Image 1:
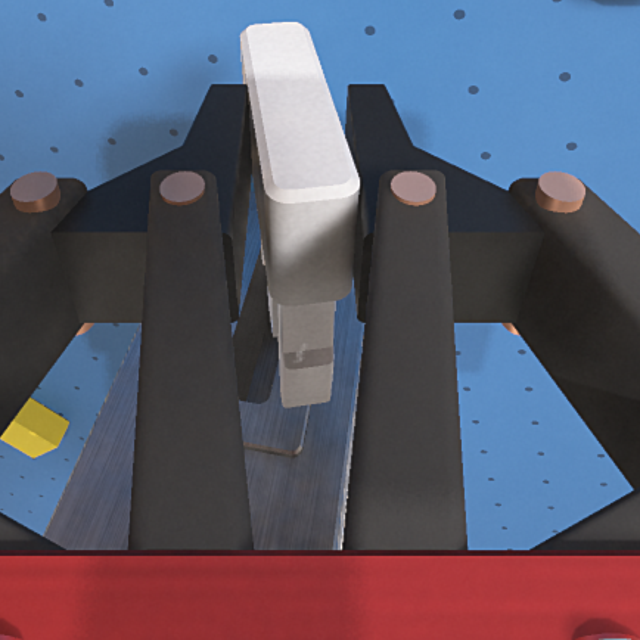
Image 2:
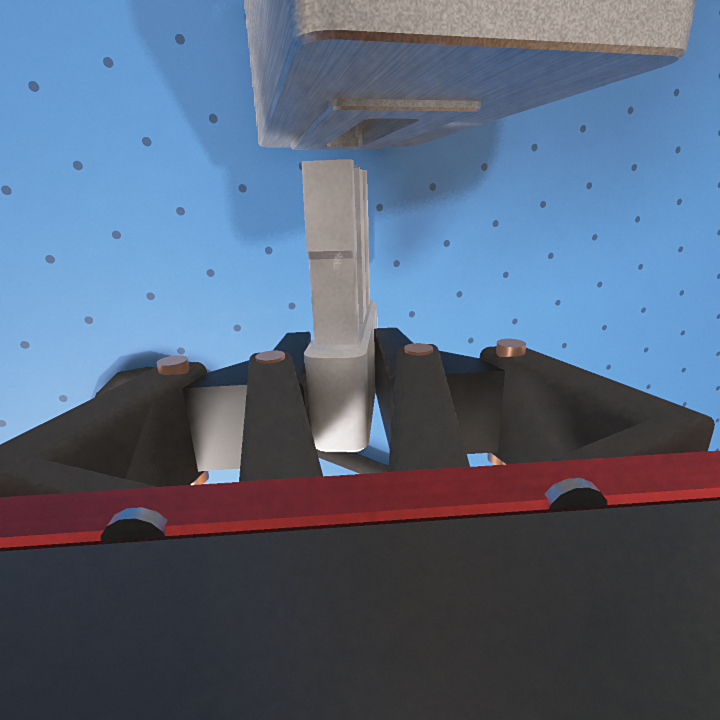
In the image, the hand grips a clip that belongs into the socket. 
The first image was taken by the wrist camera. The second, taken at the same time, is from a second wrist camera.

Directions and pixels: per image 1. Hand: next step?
Twist the clip 20° clockwise, as seen from its rear end. Shift the clip 0.46 cm left and 0.65 cm away from the camera. Then push it straight in.
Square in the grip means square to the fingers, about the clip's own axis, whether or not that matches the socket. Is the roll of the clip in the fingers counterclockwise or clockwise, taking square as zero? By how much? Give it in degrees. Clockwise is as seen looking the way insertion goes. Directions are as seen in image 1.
counterclockwise, 9°
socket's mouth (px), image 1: x=266, y=308
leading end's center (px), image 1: x=292, y=318
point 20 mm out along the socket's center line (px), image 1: x=262, y=233
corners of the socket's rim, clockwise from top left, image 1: x=265, y=233, x=307, y=239, x=267, y=405, x=214, y=395
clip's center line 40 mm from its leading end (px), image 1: x=290, y=135
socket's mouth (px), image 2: x=363, y=135
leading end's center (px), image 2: x=339, y=166
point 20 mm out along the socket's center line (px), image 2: x=366, y=244
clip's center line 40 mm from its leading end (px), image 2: x=349, y=373
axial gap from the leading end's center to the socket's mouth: 0.57 cm
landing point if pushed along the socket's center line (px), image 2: x=338, y=131
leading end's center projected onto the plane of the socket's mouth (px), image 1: x=292, y=338
